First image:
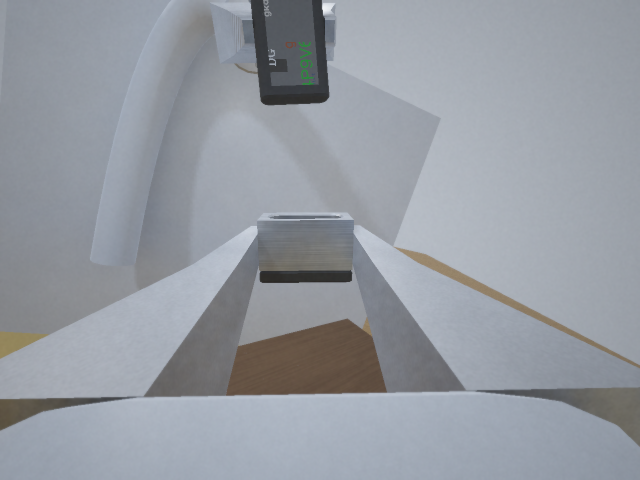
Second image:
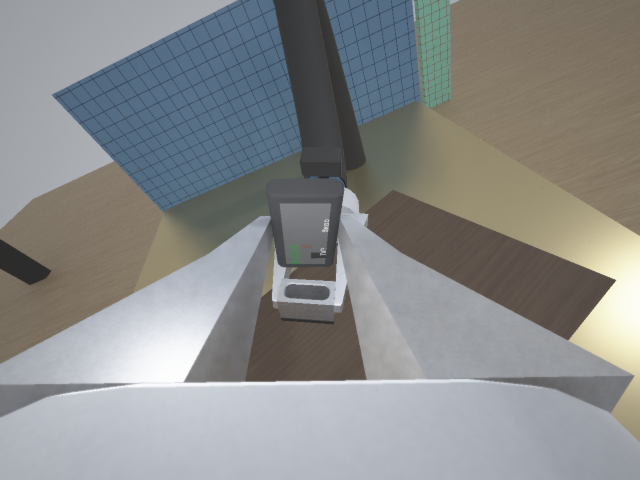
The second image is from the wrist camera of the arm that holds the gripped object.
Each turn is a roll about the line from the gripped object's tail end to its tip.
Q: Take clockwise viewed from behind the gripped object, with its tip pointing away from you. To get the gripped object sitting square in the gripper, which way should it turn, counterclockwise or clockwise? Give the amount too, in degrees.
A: 0.0 degrees
